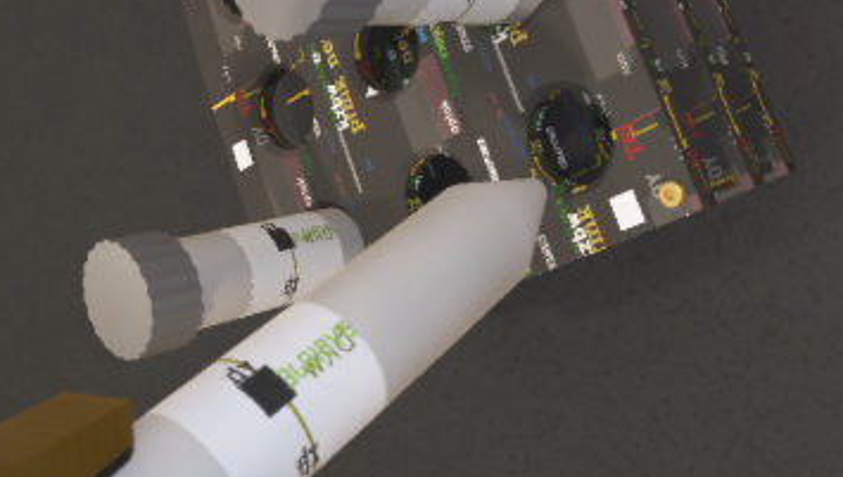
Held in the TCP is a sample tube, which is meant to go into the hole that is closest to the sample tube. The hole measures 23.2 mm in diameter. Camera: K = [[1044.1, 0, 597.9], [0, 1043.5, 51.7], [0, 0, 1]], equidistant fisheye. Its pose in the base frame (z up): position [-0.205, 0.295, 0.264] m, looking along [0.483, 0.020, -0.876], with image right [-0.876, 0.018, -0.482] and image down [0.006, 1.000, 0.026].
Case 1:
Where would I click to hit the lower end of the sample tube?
(535, 190)
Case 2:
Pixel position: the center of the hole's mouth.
(564, 139)
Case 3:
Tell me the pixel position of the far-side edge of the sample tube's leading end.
(524, 192)
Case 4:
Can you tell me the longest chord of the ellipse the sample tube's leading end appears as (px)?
27 px
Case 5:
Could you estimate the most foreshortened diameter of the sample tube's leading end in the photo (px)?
20 px
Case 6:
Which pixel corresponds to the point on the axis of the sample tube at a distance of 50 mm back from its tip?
(385, 316)
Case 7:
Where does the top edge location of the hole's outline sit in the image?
(552, 90)
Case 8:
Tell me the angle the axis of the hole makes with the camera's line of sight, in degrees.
31°
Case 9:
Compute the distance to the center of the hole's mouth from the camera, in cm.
24.1 cm
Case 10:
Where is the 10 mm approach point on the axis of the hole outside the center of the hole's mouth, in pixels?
(541, 144)
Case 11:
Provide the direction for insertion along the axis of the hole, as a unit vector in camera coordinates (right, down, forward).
[0.48, -0.03, 0.88]
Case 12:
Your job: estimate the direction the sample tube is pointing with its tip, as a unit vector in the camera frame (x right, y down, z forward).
[0.47, -0.34, 0.82]
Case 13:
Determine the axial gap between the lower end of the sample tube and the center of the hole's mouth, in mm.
26.6 mm
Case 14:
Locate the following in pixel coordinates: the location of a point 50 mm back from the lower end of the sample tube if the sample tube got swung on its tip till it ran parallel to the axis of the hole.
(375, 231)
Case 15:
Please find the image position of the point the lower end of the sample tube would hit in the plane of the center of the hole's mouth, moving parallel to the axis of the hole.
(598, 174)
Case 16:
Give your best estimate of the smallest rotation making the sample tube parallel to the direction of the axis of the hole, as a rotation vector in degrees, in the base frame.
[18, -1, 0]
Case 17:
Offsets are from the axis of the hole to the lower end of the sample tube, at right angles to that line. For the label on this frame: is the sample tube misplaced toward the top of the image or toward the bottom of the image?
Bottom
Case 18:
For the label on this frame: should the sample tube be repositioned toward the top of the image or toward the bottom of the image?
Top
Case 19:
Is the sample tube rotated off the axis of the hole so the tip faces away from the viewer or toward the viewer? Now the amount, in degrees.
Toward, 5°
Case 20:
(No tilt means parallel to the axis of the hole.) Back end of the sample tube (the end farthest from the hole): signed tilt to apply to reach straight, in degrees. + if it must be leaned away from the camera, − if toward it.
-5°
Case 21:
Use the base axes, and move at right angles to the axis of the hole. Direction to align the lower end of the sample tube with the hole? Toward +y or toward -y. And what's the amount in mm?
-y, 7.6 mm
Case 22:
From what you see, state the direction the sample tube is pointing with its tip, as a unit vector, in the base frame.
[-0.02, -0.31, -0.95]
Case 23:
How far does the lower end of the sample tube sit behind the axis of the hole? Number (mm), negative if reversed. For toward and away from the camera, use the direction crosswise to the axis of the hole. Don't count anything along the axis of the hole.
-6.8
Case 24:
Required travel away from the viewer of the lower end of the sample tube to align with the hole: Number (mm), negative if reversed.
6.8
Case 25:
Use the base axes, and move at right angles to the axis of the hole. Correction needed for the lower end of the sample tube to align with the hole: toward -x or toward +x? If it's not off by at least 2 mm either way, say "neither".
+x
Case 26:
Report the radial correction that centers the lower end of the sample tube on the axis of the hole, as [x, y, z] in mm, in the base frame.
[8.8, -7.6, 0.0]
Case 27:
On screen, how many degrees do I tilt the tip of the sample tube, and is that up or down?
17°, down
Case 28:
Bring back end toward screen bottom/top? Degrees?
Toward screen top, 17°
